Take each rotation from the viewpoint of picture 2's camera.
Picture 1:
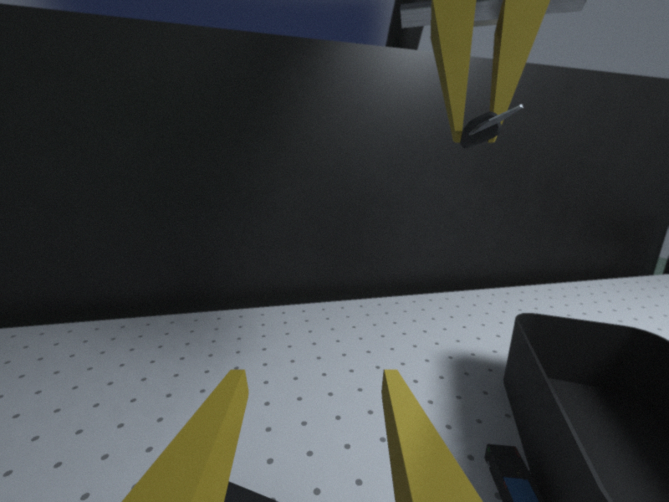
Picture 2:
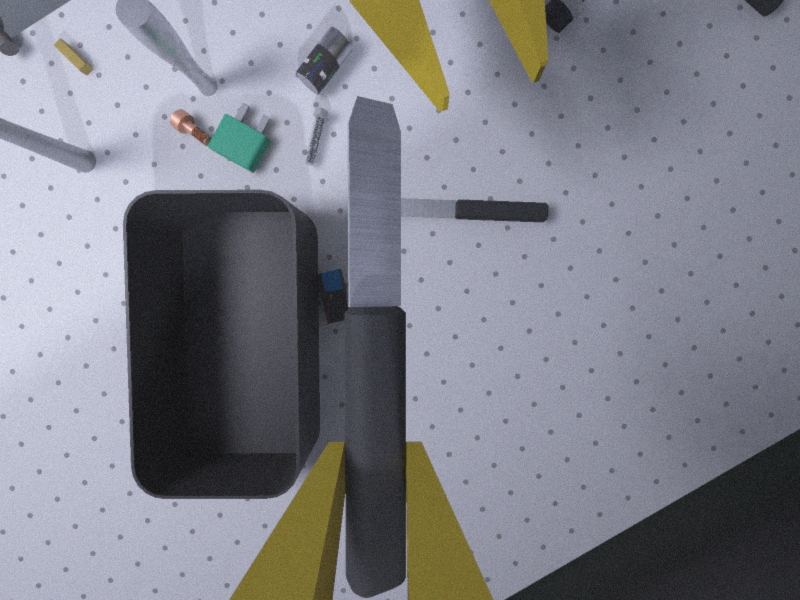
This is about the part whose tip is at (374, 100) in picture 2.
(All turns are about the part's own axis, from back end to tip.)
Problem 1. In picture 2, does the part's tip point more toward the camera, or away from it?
away
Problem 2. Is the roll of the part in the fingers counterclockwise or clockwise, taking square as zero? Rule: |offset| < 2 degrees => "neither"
clockwise
